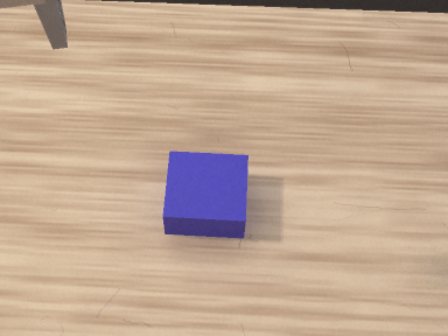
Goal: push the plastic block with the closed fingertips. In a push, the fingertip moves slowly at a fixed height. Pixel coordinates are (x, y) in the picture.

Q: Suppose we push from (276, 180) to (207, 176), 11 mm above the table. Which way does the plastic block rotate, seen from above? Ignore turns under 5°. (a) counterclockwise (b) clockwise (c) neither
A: a

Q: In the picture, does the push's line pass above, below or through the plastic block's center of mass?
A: Above it

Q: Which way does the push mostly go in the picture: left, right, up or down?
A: left
